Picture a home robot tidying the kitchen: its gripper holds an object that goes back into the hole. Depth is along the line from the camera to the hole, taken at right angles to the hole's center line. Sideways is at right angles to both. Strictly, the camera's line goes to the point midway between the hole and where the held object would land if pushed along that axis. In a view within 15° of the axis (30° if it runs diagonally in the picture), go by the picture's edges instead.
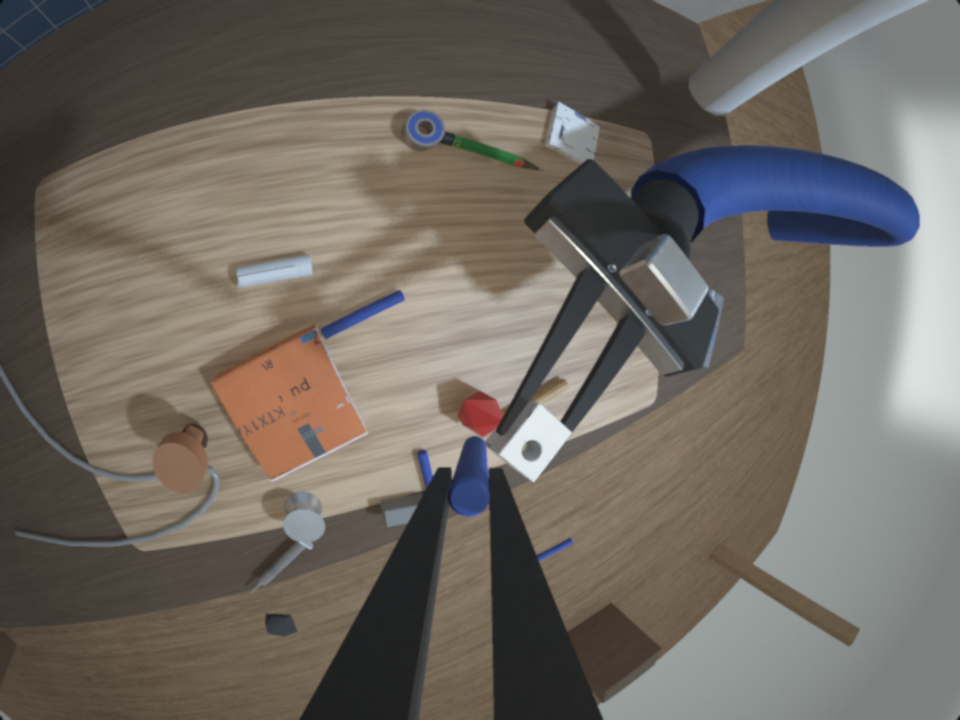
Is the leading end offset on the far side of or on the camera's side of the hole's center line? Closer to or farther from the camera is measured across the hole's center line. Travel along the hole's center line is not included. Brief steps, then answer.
Leading end at (474, 447), hole at (531, 450)
Gap along the axis ≈ 8.4 mm
Pushed straight in, it lands at (469, 443)
Its miss has a component of 56.9 px towards the camera
Scale that way ≈ 2.29 px/mm
Offset = 56.9 / 2.29 = 24.8 mm
Final answer: camera's side

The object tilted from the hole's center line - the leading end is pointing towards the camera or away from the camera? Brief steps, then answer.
Leading end at (474, 447)
50 mm back along its center line: (470, 481)
If it were straight, that would be at (521, 481)
The difference has a component of 41.2 px towards the camera
At about 3.75 px/mm, that's 41.2 / 3.75 = 11.0 mm
Its rear end leans asin(11.0 / 50) = 13° that way, so its leading end points away from the camera
Final answer: away

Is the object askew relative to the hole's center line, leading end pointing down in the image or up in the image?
up
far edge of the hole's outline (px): (540, 455)
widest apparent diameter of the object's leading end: 19 px
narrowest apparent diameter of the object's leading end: 19 px
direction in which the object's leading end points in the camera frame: [0.01, 0.06, 1.00]
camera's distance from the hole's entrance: 15.8 cm
